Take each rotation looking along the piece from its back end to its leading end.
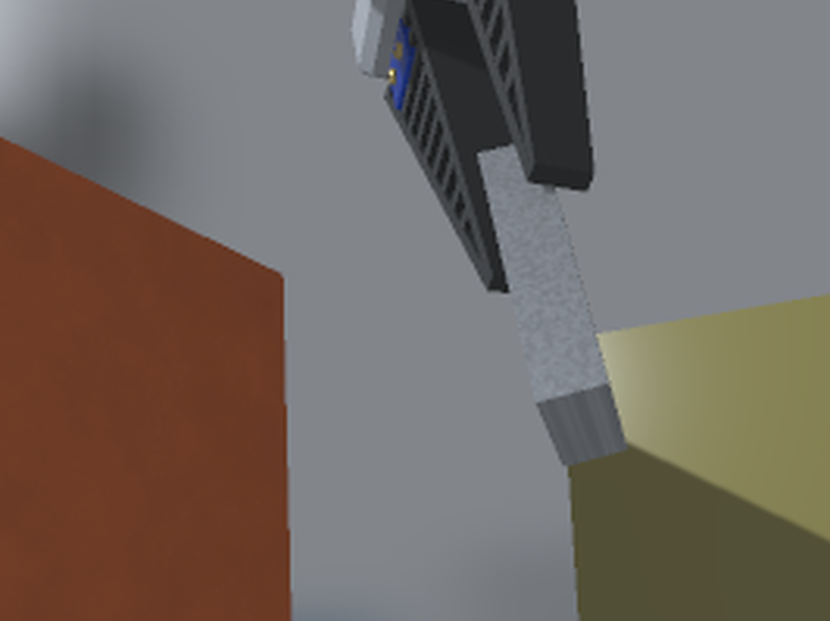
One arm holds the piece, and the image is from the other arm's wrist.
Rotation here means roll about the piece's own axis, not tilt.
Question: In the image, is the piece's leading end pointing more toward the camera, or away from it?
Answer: Toward

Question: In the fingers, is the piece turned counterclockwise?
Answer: No

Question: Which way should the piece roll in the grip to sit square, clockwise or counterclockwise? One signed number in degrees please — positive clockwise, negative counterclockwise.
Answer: -30
